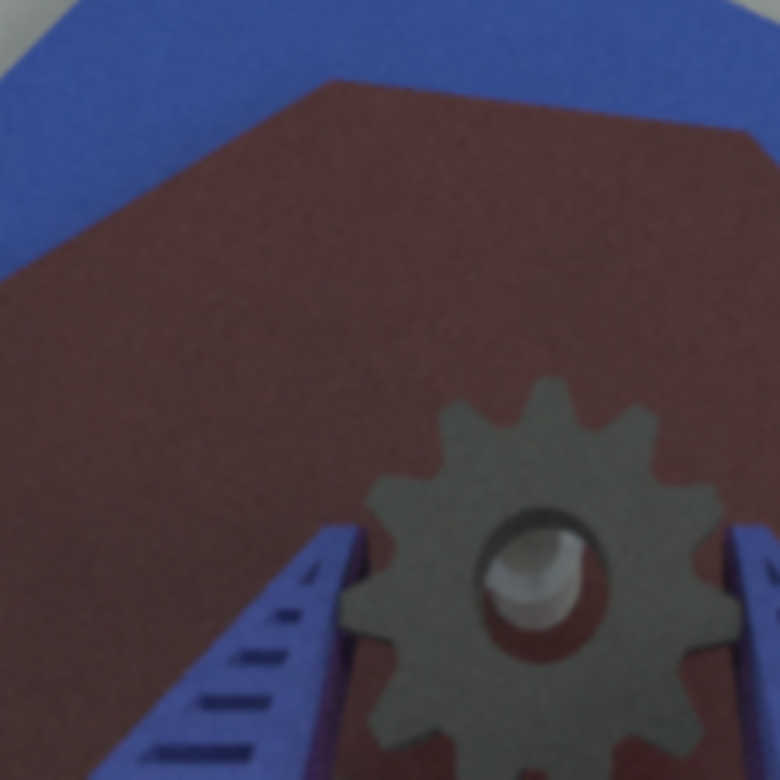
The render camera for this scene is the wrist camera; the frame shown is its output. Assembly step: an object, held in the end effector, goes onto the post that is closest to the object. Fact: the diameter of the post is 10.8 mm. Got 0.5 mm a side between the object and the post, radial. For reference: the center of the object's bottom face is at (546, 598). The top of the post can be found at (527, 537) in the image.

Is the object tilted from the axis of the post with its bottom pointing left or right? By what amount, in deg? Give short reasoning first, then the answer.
Bottom at (546, 598)
10 mm back along its center line: (542, 586)
If it were straight, that would be at (544, 585)
The difference has a component of 1.8 px left
At about 11.54 px/mm, that's 1.8 / 11.54 = 0.2 mm
Its rear end leans asin(0.2 / 10) = 1° that way, so its bottom points right
Final answer: Right, 1 degree

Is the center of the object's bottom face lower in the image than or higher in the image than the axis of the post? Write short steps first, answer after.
Bottom at (546, 598), post at (527, 537)
Gap along the axis ≈ 2.7 mm
Pushed straight on, it lands at (546, 602)
Its miss has a component of 64.7 px down in the image
Scale that way ≈ 11.63 px/mm
Offset = 64.7 / 11.63 = 5.6 mm
Final answer: Lower

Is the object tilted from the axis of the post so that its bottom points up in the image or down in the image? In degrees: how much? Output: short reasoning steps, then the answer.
Bottom at (546, 598)
10 mm back along its center line: (542, 586)
If it were straight, that would be at (544, 585)
The difference has a component of 0.6 px down in the image
At about 13.09 px/mm, that's 0.6 / 13.09 = 0.0 mm
Its rear end leans asin(0.0 / 10) = 0° that way
Final answer: 0 degrees

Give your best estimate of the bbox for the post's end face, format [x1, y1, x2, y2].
[493, 500, 561, 575]

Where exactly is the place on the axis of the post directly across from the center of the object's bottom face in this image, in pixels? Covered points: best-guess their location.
(527, 532)
